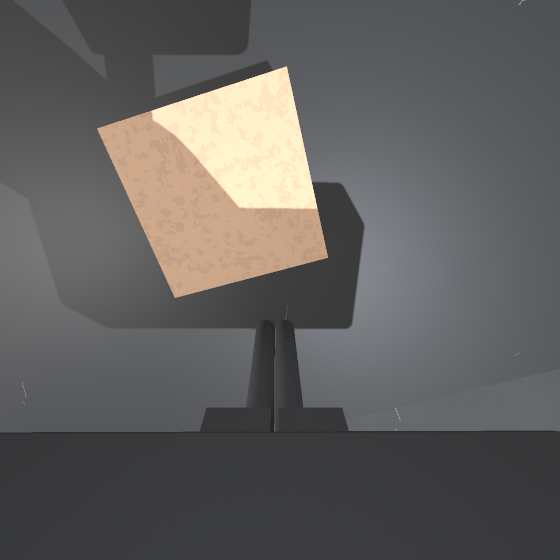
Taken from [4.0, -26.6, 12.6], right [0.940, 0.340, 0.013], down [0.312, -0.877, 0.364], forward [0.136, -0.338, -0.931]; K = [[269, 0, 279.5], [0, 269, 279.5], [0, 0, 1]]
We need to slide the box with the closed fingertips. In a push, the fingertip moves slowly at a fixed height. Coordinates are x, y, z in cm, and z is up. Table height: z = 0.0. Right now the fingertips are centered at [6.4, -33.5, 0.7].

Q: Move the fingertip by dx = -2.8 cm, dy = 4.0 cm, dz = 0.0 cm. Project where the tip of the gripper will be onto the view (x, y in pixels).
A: [245, 237]

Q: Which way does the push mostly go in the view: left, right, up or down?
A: up

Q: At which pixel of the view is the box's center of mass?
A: [228, 196]

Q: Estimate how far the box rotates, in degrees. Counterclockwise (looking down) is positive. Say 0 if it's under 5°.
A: 0

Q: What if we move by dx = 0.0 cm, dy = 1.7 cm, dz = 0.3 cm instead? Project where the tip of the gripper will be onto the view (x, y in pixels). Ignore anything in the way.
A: [286, 303]

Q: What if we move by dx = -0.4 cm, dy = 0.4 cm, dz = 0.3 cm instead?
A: [269, 323]
